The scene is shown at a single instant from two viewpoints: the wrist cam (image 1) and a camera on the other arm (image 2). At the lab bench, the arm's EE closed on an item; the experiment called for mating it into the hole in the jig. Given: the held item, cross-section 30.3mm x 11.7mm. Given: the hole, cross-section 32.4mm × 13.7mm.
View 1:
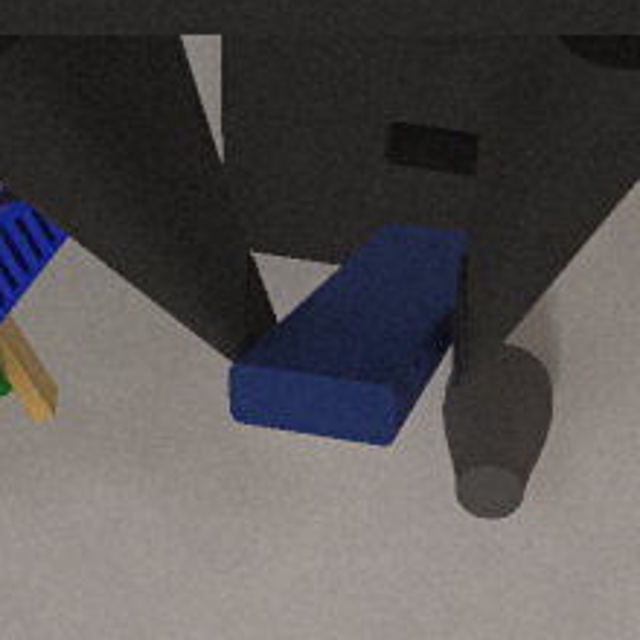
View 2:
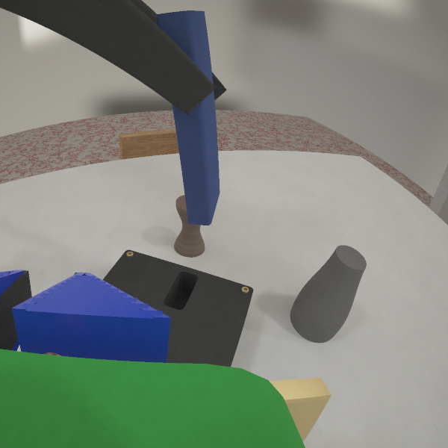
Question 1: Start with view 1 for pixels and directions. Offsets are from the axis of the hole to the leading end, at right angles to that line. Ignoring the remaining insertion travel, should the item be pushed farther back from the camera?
No.
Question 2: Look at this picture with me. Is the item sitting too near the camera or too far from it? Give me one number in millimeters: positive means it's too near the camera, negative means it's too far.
-5 mm
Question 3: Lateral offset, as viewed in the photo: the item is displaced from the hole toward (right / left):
Right
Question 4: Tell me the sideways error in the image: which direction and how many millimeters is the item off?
Right, 8 mm
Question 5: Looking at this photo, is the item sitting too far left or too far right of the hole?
It's sitting too far right.
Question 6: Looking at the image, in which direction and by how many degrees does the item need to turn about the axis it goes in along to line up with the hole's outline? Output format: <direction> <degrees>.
clockwise 5
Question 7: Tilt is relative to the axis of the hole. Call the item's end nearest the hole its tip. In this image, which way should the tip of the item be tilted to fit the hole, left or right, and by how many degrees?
Left, 9 degrees
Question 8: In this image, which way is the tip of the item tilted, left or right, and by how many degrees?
Right, 9 degrees
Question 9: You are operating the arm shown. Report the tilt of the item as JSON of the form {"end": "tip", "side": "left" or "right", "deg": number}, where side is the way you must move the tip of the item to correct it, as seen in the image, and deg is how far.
{"end": "tip", "side": "left", "deg": 9}
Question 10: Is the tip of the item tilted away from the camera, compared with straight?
Yes
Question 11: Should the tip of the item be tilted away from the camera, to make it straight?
No
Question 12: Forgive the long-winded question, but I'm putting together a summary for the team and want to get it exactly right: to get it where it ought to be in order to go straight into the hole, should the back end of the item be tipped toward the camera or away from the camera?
Away
